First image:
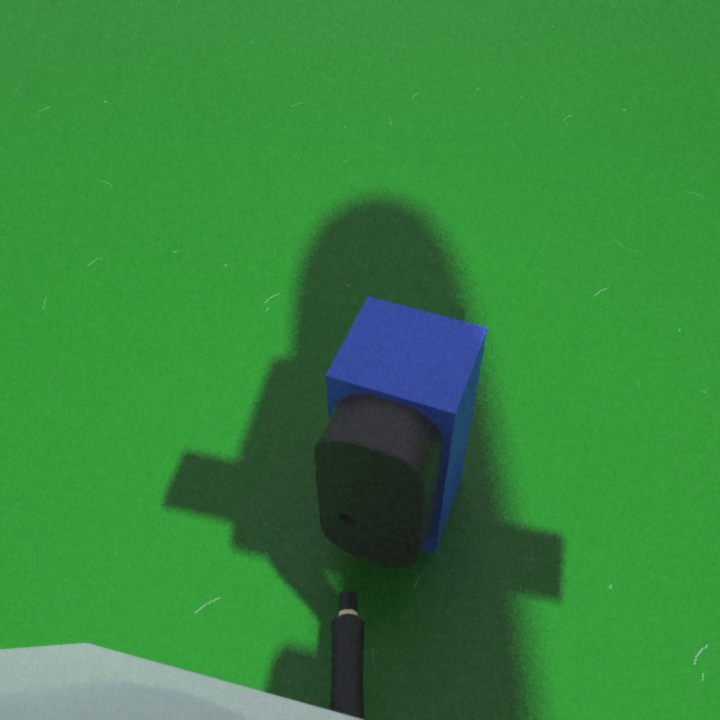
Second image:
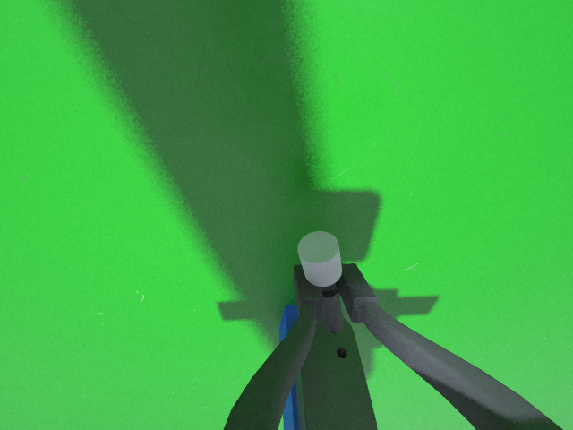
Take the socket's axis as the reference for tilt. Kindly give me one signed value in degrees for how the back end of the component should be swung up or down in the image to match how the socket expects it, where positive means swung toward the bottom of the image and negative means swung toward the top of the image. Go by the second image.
-2°

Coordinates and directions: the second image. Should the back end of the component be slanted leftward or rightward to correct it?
It should be slanted rightward.

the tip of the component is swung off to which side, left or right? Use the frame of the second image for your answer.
right

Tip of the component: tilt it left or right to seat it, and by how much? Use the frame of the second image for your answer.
Left by 21°

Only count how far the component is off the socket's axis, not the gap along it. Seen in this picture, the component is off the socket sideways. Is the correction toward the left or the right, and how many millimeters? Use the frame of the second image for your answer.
Toward the right, 7 mm

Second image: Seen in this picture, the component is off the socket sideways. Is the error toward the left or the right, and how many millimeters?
Toward the left, 7 mm

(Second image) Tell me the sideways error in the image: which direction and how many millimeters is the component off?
Left, 7 mm

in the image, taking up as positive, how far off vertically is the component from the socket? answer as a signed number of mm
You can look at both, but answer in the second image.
+2 mm

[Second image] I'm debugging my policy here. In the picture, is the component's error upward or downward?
Upward
